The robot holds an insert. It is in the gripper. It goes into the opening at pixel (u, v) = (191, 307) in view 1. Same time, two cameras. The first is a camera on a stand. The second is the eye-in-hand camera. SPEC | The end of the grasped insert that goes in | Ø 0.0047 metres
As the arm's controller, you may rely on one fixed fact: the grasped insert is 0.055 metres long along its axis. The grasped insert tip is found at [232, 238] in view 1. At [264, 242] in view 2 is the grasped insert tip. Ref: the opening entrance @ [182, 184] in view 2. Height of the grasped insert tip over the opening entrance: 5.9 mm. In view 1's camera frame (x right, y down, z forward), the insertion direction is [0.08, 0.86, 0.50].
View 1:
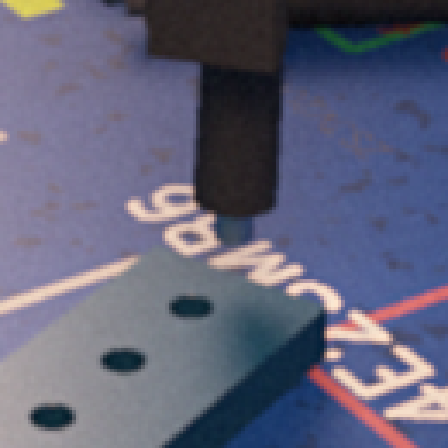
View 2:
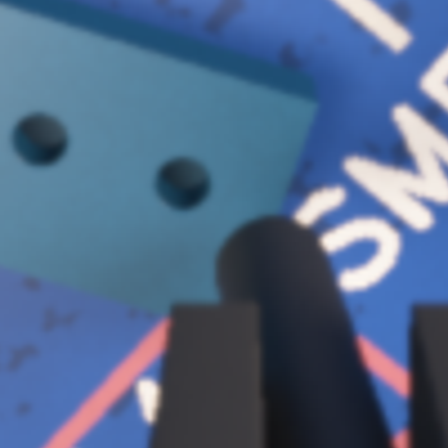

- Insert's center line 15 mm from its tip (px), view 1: [238, 126]
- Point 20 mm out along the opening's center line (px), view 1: [191, 165]
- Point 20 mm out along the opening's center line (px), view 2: [176, 284]
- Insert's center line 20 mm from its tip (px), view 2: [297, 355]
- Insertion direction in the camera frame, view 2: [0.00, -0.19, 0.98]
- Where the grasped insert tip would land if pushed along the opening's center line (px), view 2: [262, 215]
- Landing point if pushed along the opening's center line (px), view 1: [232, 278]
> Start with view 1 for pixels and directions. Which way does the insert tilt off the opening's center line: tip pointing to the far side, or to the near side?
Near side
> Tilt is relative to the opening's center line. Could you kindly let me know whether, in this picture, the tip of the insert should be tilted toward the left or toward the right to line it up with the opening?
The tip should be tilted toward the right.
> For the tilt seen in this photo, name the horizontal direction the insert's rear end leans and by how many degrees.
Right, 2°
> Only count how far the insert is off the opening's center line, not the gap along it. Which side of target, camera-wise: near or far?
Far.
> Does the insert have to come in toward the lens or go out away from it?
in
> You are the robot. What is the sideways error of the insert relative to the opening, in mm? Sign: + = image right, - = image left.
+5.0 mm
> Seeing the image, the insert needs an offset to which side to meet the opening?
The left
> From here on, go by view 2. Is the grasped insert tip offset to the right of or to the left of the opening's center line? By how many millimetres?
7.6 mm right
